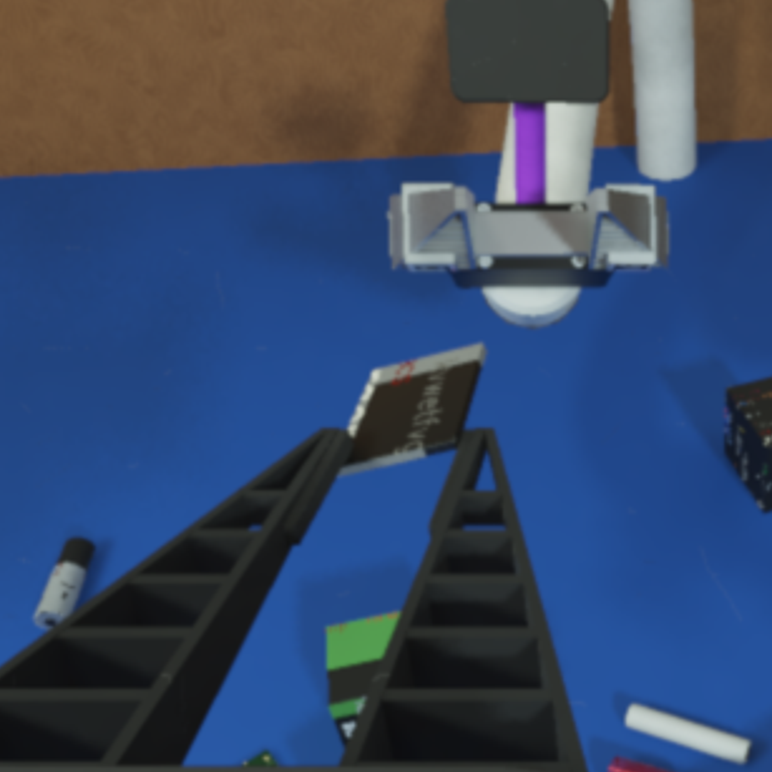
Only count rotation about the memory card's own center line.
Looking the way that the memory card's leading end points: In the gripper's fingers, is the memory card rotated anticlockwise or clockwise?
anticlockwise
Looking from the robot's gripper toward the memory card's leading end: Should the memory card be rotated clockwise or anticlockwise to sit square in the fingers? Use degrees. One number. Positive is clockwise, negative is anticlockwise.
16
